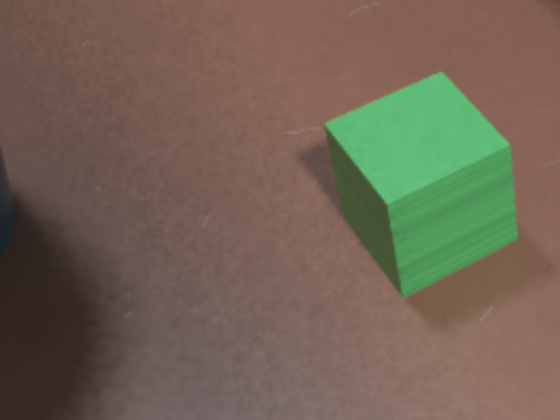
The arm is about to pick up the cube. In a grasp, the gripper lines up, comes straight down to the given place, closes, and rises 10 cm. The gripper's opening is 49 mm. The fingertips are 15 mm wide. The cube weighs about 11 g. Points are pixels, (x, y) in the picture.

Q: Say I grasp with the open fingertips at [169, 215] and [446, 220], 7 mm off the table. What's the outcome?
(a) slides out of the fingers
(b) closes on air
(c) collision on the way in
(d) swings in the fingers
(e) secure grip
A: c
